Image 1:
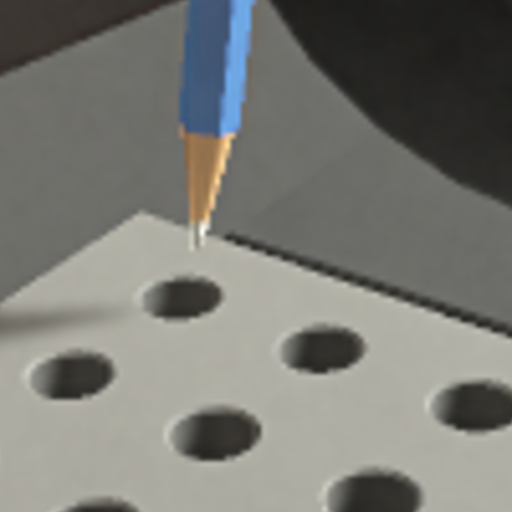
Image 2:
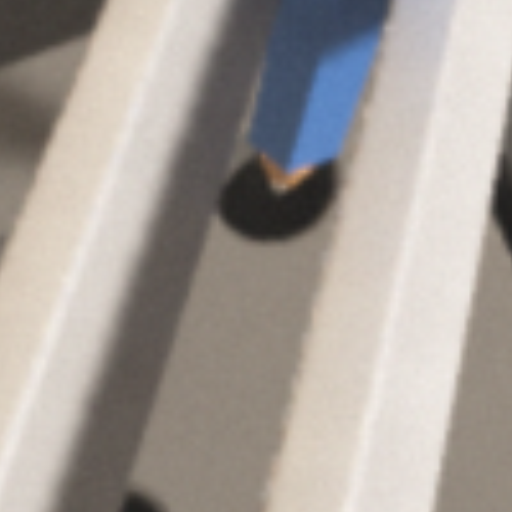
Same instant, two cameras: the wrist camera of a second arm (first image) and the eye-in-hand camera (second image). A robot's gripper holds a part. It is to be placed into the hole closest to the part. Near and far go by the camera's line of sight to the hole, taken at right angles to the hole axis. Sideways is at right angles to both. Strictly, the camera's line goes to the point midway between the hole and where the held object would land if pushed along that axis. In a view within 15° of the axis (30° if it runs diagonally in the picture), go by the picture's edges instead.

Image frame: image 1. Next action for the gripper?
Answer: Tilt the part's back end 7.2° left and 3.0° closer to the camera, pivoting on its leading end. Shift the part 2.3 mm left and 1.8 mm farther from the camera. Then push it straight in.
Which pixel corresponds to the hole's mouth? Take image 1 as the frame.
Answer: [179, 296]
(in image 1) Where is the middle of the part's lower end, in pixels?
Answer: [196, 250]
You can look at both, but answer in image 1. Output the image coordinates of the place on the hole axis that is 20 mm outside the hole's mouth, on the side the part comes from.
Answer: [171, 148]
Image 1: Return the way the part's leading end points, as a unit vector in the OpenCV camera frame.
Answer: [-0.07, 0.86, 0.50]
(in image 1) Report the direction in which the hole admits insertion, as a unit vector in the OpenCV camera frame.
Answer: [0.06, 0.84, 0.54]
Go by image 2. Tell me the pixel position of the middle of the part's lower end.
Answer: [279, 186]
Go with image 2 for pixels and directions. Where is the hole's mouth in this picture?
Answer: [272, 180]
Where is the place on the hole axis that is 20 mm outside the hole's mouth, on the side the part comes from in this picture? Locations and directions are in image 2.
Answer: [253, 99]
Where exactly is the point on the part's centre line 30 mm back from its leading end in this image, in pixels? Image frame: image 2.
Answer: [316, 57]
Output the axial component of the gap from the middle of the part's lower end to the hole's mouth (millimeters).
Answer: 7.4 mm
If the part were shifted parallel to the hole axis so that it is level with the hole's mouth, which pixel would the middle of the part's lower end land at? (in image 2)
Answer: [285, 213]
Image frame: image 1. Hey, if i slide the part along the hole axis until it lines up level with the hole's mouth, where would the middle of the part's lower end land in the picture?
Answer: [198, 303]
